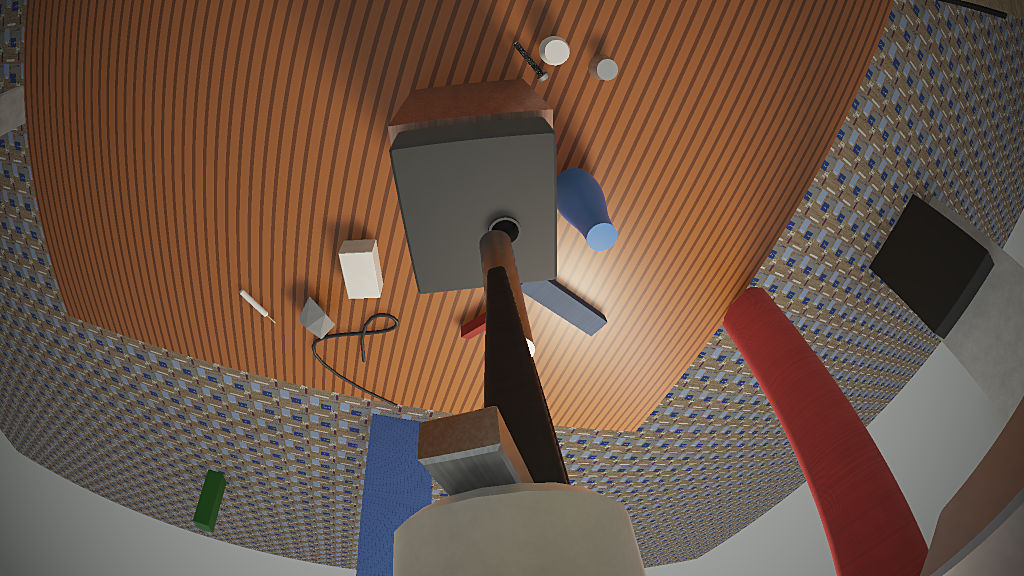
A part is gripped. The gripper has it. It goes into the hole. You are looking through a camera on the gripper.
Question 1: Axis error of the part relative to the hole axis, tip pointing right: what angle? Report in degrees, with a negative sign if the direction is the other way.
-0.3

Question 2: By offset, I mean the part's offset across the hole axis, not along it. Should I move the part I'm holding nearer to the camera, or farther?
I should move it farther.

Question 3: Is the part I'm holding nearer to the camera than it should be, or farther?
It's nearer than it should be.

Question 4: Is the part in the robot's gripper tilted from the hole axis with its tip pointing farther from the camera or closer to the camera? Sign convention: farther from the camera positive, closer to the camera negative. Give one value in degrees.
-2.3

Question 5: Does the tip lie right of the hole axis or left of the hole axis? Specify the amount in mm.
5 mm left

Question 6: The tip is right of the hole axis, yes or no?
no
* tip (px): (495, 243)
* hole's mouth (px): (504, 232)
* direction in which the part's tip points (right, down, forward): [-0.12, -0.62, 0.78]
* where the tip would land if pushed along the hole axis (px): (490, 211)
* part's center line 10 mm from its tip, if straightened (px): (497, 256)
